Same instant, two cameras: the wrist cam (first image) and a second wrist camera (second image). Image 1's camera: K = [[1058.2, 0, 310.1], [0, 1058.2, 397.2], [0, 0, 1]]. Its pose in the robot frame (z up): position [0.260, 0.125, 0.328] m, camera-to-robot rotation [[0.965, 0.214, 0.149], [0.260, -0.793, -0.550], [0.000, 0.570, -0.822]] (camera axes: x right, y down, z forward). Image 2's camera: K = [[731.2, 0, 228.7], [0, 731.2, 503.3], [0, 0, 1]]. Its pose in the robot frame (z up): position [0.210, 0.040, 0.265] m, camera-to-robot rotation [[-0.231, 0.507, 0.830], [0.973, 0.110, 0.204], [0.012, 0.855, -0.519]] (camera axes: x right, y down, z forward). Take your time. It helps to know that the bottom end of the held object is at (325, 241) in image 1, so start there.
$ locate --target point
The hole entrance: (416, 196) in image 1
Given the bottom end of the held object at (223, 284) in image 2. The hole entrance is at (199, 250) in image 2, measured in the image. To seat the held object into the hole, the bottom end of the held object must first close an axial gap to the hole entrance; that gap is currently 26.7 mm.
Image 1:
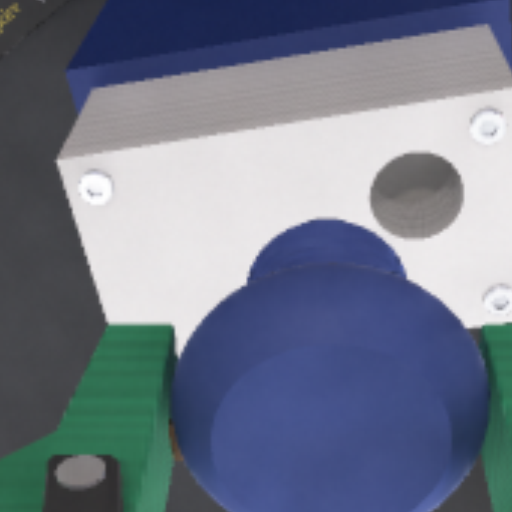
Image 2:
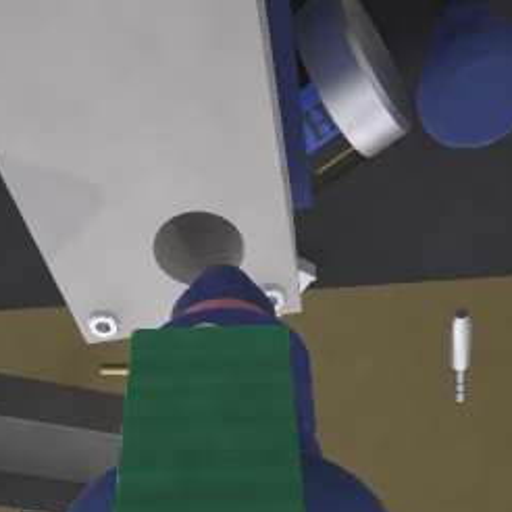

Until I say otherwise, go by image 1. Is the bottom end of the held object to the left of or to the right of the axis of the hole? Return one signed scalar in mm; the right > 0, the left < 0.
-15.3

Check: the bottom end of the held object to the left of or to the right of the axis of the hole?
Left

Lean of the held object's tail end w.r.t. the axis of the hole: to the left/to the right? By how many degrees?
0 degrees

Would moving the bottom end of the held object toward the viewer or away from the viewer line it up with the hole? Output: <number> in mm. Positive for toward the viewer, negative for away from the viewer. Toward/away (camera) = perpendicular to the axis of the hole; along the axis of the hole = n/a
-6.9

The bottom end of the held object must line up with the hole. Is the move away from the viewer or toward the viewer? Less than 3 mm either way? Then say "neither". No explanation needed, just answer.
Away

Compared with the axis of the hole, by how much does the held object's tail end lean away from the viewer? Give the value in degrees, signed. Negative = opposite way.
0
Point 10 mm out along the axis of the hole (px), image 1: (421, 221)
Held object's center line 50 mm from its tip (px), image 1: (331, 444)
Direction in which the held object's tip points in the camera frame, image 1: [0.00, -0.57, 0.82]
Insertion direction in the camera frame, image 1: [0.00, -0.57, 0.82]
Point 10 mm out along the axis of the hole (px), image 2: (198, 289)
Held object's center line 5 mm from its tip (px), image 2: (223, 310)
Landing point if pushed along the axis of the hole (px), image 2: (221, 167)
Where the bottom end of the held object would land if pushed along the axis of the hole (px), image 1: (323, 171)

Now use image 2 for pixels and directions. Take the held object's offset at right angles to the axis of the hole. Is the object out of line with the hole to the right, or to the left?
right

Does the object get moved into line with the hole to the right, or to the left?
left
